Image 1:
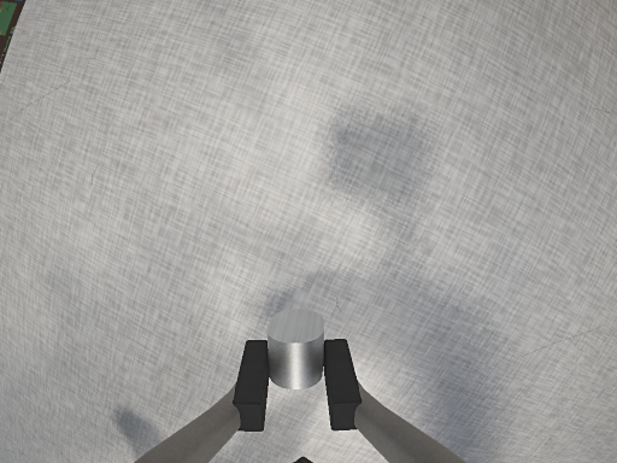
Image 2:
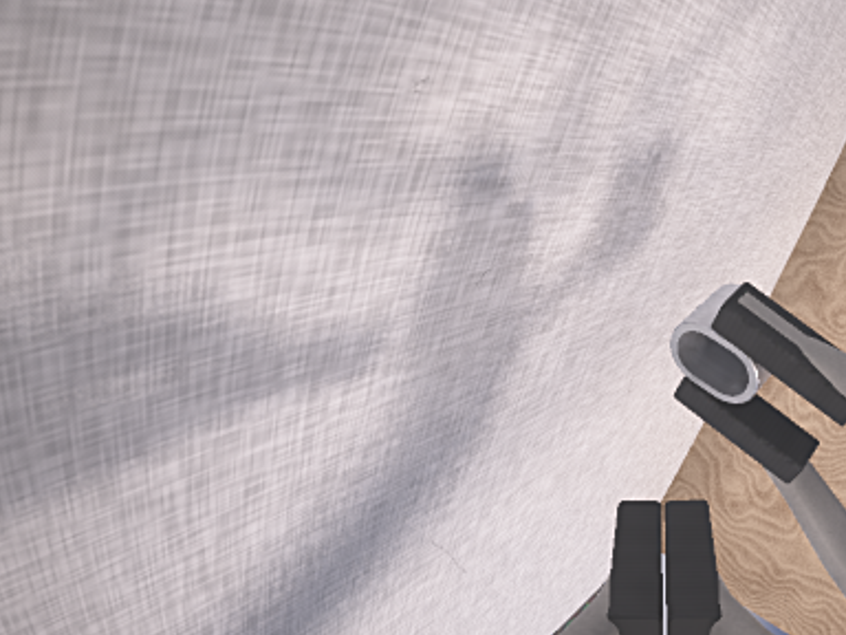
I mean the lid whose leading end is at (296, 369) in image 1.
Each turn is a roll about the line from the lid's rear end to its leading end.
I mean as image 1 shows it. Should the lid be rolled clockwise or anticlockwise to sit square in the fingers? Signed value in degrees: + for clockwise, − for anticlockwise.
-7
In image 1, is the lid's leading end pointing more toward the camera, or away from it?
away
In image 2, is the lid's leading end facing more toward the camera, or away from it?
toward
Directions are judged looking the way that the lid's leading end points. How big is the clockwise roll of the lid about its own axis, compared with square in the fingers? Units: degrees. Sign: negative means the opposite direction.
+7
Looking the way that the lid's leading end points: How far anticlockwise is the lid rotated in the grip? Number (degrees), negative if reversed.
-7
